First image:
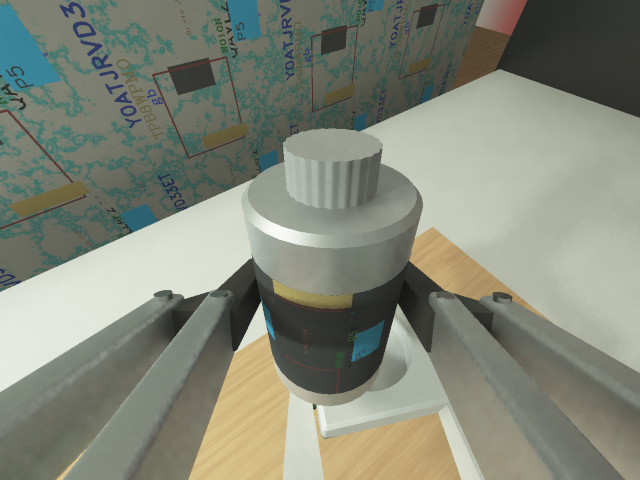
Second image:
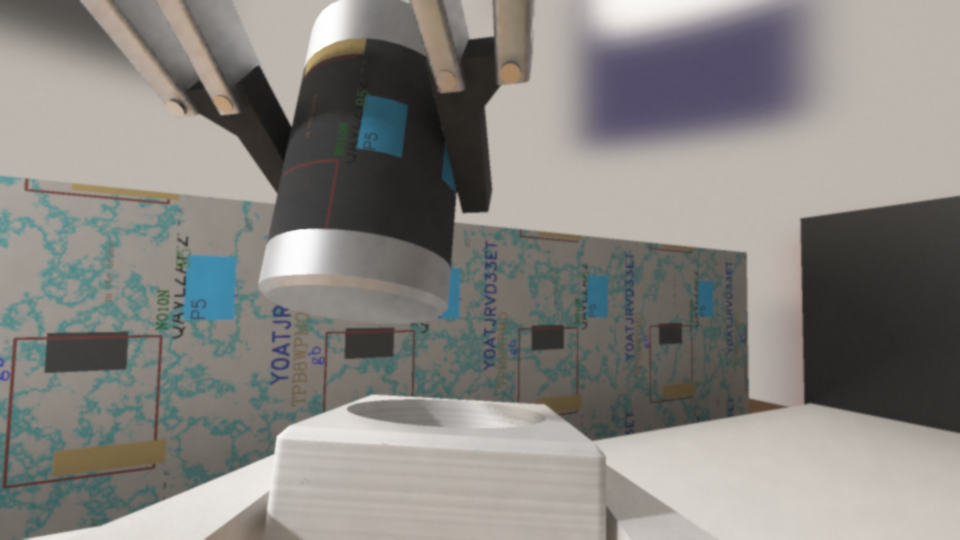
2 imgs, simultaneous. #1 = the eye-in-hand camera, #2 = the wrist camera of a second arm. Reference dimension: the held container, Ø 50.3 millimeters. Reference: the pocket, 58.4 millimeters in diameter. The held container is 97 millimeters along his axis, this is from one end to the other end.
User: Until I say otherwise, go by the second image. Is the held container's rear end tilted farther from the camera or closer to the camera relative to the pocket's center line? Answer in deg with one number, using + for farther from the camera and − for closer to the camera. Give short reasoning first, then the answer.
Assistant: Leading end at x=357, y=307
50 mm back along its center line: x=379, y=151
If it were straight, that would be at x=374, y=141
The difference has a component of 8.5 px farther from the camera
At about 1.54 px/mm, that's 8.5 / 1.54 = 5.5 mm
Its rear end leans asin(5.5 / 50) = 6° that way, so its leading end points closer to the camera
Answer: 6
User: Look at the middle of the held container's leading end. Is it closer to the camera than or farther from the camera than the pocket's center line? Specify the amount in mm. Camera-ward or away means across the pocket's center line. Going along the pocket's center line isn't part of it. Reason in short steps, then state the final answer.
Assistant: The second image: leading end at x=357, y=307, pocket at x=448, y=410
The first image: leading end at x=327, y=349, pocket at x=363, y=338
Let g be the gap along the axis, d the offset away from the second image's camera, and s the offset to the right in the second image
s ≈ -28.3 mm
In the second image it looks 26.0 mm out along the axis: 0.99 g + 0.13 d + 0.01 s = 26.0
In the first image it looks -14.3 mm across the axis (right is positive): -0.67 d + 0.75 s = -14.3
Solving: g = 27.9 mm, d = -10.3 mm
Answer: 10.3 mm closer
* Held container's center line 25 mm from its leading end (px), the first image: x=328, y=317
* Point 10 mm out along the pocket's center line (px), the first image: x=365, y=329
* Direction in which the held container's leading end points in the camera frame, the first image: [0.00, 0.79, 0.61]
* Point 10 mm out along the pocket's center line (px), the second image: x=450, y=376
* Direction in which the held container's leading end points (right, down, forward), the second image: [-0.05, 0.96, -0.29]
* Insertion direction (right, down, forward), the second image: [-0.06, 0.98, -0.18]
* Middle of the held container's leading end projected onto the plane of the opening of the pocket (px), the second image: x=345, y=412
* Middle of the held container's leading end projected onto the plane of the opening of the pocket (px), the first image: x=325, y=372
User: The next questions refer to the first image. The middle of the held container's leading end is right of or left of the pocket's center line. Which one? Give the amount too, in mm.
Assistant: 17.0 mm left
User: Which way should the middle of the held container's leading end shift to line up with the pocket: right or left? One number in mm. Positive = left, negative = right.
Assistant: -17.0
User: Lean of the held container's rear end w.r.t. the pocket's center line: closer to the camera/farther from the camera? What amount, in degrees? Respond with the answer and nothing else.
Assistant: 6° farther
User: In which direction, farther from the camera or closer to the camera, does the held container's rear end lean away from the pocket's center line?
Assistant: Farther
